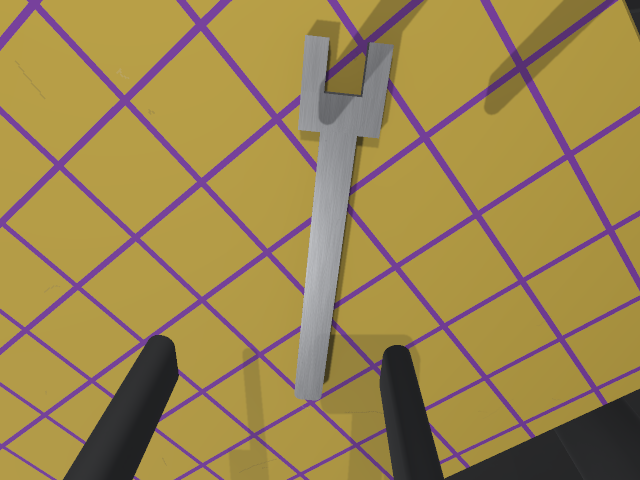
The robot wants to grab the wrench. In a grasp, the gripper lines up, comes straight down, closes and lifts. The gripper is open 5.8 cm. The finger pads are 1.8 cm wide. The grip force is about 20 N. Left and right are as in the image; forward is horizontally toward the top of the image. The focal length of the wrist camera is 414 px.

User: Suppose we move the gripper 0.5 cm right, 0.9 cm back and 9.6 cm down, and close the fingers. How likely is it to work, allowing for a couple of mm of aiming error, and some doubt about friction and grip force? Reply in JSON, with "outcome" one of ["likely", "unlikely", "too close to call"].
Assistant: {"outcome": "too close to call"}
